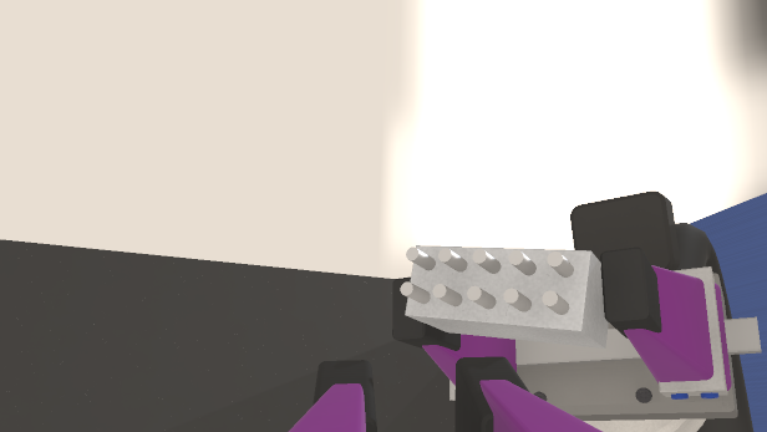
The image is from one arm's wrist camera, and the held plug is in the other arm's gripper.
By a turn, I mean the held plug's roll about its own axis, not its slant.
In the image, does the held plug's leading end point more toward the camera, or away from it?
toward
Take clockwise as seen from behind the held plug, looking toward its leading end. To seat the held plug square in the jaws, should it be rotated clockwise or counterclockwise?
clockwise
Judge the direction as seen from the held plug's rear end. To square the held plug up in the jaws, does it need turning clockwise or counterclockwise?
clockwise
